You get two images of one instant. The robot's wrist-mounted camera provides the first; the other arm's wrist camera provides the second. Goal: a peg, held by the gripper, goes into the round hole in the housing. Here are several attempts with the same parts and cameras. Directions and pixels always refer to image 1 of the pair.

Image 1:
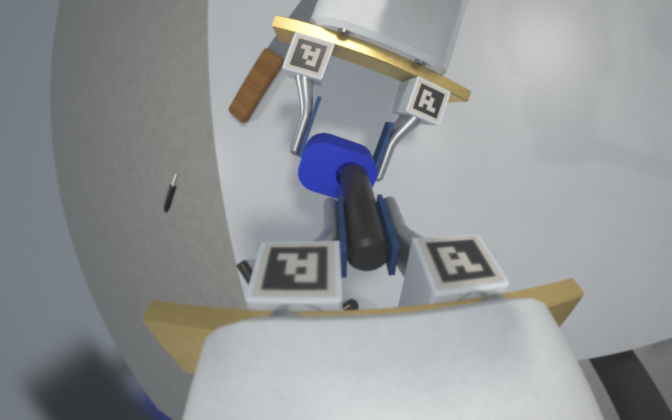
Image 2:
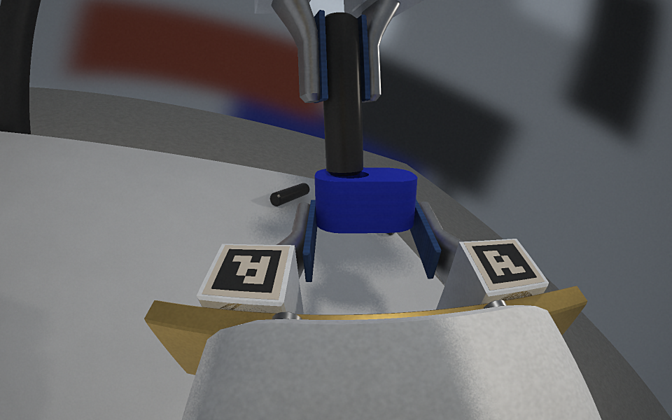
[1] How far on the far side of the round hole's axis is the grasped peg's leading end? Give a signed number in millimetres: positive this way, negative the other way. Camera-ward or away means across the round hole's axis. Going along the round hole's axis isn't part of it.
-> 0.4

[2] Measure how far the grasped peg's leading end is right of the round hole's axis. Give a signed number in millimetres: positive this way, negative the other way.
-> 1.5
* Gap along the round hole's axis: 0.3 mm

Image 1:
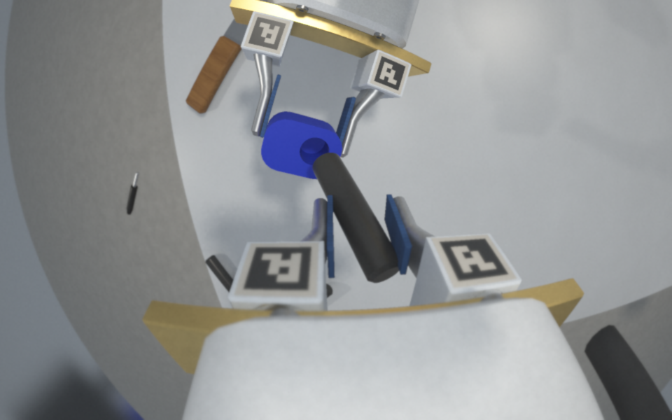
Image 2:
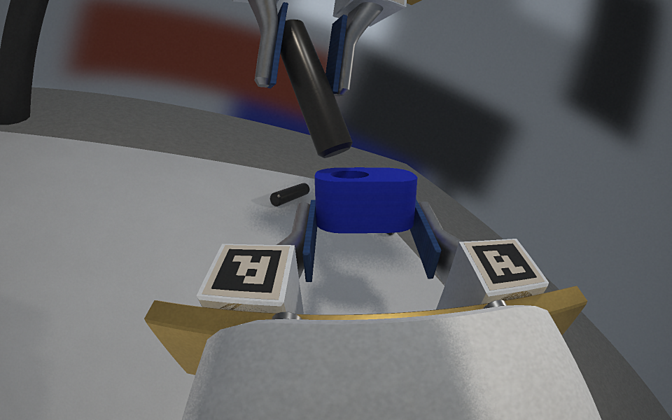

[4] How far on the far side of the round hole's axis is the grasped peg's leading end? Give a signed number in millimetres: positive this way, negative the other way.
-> 2.9

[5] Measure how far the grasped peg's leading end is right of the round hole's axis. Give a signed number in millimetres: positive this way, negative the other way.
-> 2.9
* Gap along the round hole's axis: 6.8 mm

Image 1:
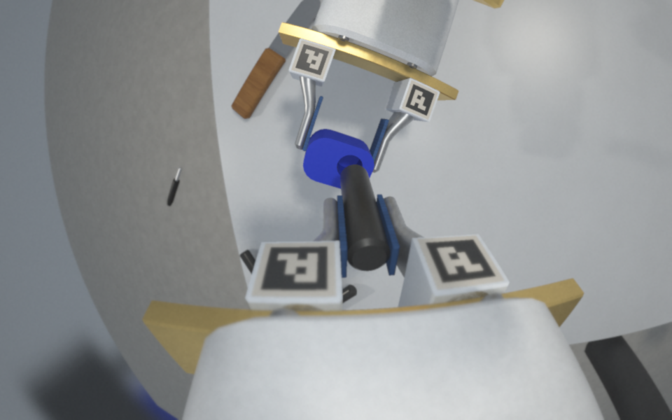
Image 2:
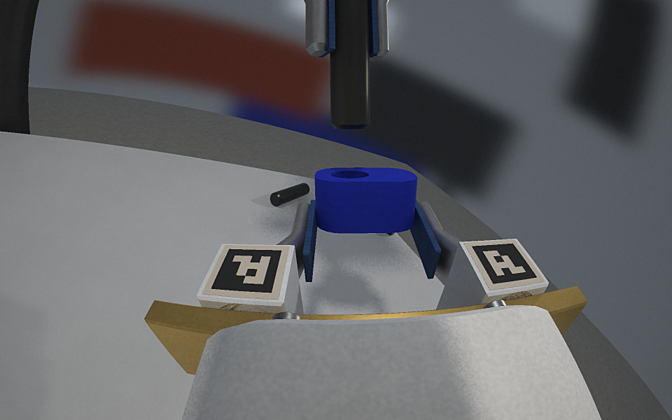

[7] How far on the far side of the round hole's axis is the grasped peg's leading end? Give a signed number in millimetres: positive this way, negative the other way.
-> -1.9

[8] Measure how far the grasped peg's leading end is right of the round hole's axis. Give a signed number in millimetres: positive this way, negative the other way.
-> 1.0
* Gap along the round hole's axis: 14.7 mm

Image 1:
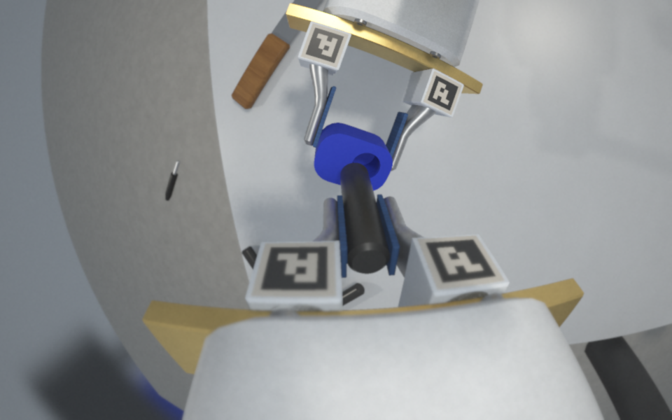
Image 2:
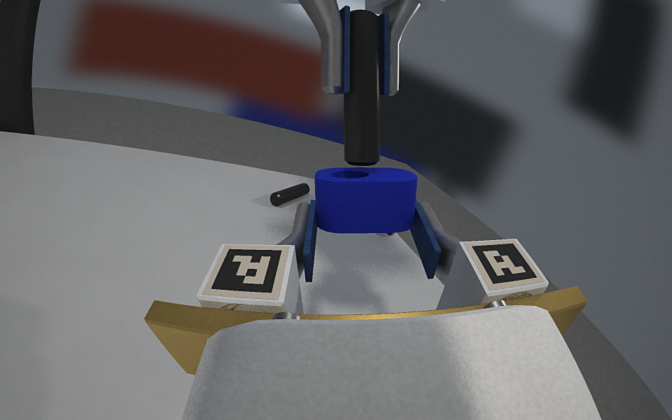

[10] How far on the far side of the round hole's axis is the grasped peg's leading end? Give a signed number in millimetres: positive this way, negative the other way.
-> 0.9

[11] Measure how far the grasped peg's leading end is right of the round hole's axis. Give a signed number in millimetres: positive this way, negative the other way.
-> -5.7
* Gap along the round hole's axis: 2.8 mm

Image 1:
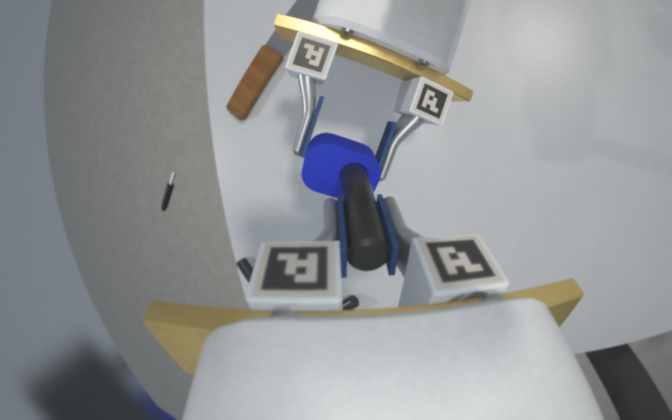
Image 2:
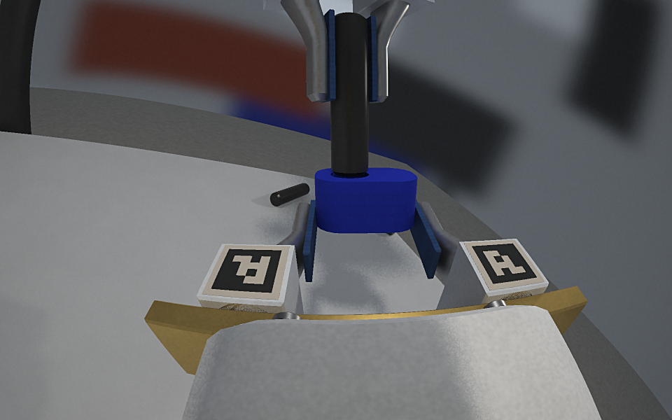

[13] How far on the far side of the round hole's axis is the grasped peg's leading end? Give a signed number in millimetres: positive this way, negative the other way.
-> 0.0

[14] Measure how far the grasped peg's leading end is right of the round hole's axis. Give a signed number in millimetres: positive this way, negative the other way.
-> 0.0
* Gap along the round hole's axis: 0.1 mm

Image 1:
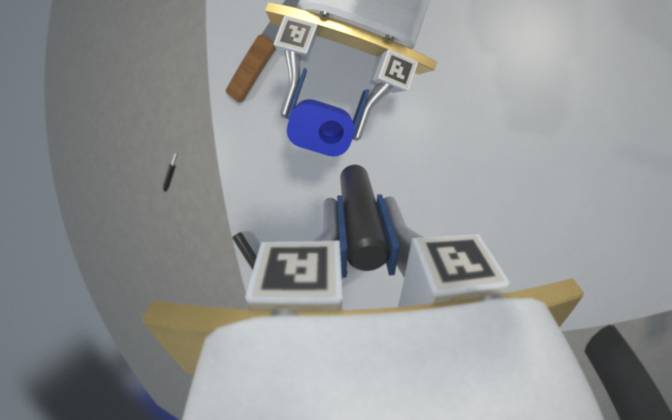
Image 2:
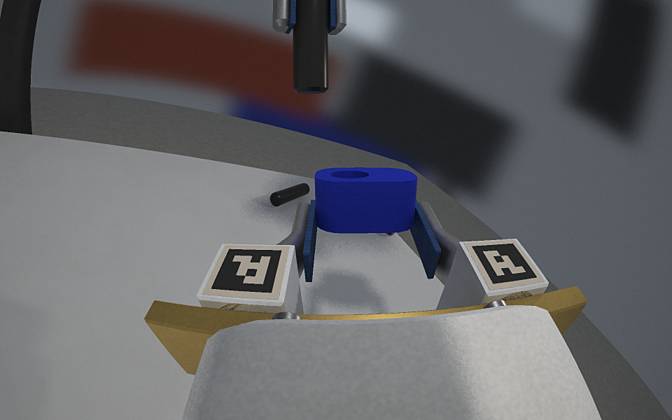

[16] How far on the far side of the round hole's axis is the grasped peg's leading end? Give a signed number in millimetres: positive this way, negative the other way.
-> 12.6

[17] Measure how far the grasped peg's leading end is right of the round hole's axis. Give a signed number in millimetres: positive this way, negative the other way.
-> 7.6
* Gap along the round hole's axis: 26.8 mm
